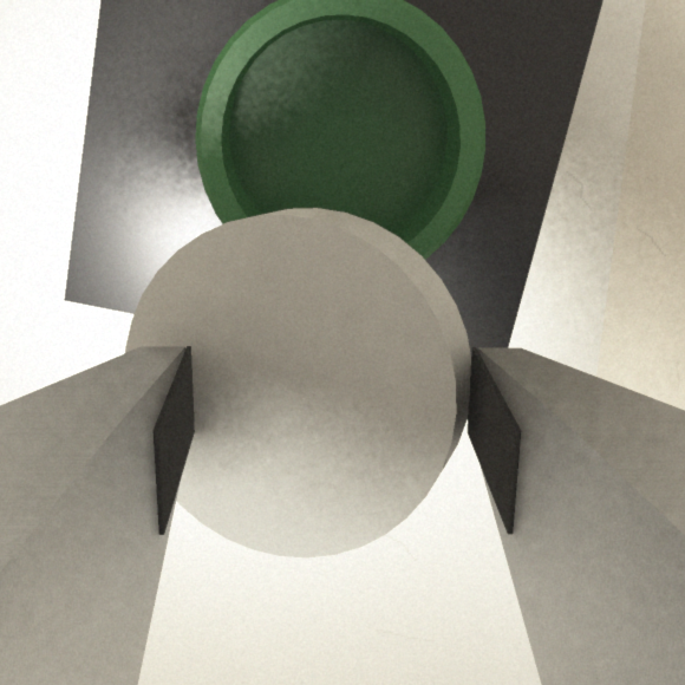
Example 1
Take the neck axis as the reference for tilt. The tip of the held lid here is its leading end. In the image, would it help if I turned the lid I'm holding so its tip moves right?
No

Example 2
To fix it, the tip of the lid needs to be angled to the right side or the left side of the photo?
It needs to be angled to the left side.

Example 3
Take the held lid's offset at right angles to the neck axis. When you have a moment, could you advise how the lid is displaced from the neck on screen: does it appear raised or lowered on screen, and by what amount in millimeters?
Lowered, 36 mm

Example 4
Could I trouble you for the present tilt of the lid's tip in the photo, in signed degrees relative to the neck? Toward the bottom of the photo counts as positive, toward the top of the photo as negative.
+2.8°

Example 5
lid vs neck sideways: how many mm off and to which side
5 mm, left

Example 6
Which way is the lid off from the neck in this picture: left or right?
left
